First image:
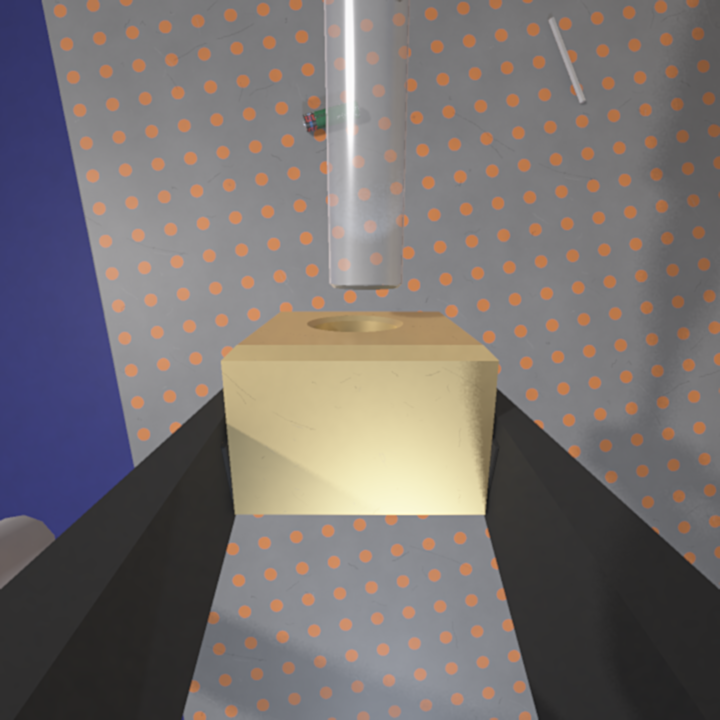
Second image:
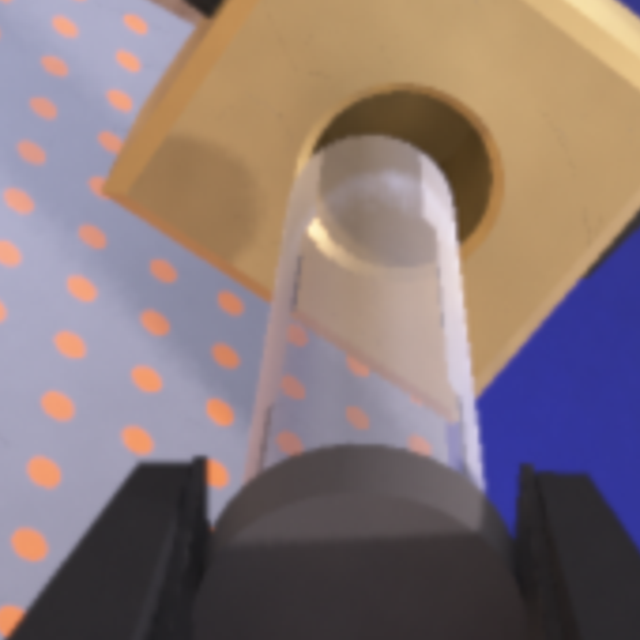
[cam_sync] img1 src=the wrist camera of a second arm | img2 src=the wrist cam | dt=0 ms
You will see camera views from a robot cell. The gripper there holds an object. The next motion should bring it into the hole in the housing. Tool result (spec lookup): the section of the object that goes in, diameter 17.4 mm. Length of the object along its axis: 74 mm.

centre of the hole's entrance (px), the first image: (355, 322)
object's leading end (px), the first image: (365, 286)
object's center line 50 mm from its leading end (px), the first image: (366, 42)
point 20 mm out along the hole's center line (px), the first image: (354, 235)
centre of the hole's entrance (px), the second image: (399, 185)
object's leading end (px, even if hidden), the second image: (370, 212)
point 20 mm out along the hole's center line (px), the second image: (401, 254)
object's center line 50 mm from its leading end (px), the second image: (364, 445)
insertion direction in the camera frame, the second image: [0.01, -0.47, 0.88]
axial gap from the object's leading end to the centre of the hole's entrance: 0.84 cm
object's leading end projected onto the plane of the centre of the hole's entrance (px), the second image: (370, 185)
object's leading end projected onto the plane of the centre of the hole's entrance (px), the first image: (365, 321)
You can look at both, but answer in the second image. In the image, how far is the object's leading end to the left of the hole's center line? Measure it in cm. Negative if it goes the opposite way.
0.32
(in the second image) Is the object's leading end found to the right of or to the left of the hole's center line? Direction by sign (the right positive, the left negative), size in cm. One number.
-0.32
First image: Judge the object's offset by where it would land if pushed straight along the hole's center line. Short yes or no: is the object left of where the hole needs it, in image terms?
No
